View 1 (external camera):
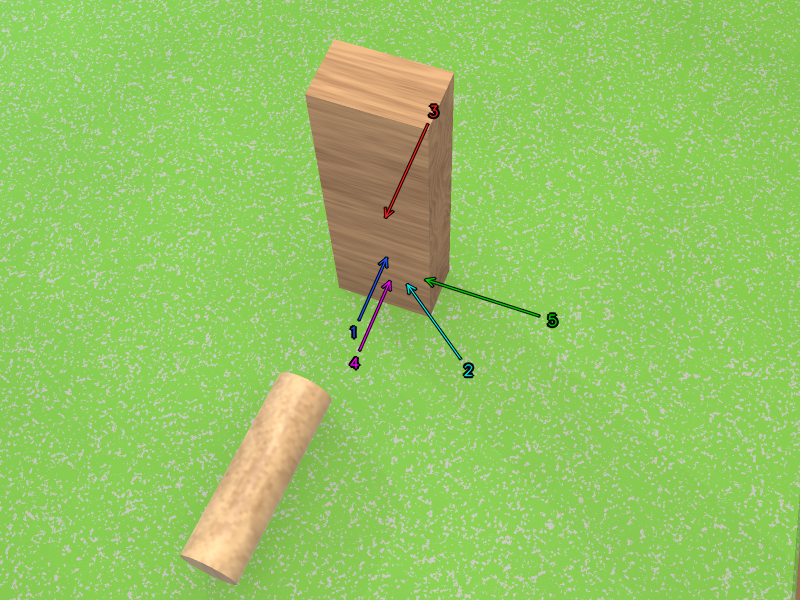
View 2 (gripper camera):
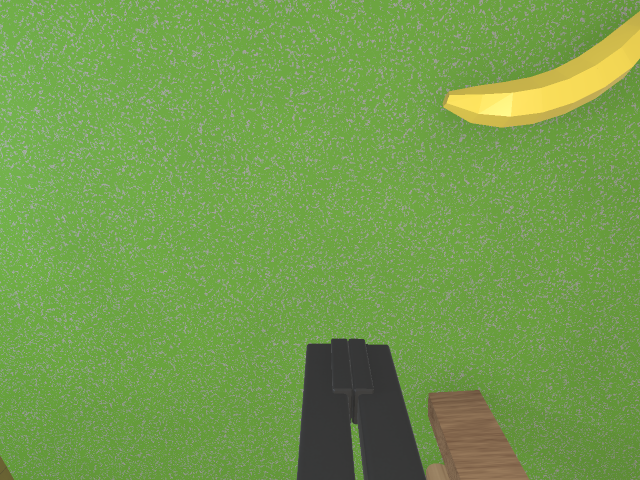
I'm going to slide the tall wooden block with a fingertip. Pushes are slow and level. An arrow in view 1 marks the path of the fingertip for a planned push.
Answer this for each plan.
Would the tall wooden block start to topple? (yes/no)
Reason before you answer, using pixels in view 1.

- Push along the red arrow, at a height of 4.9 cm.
Center of mass: (388, 195)
Path: (427, 124) to (385, 216)
The push is 4.9 cm up, and the edge of the base is 1.2 cm past the center of mass.
Tipping takes table friction over about 0.2, and most tables have more.
Answer: yes
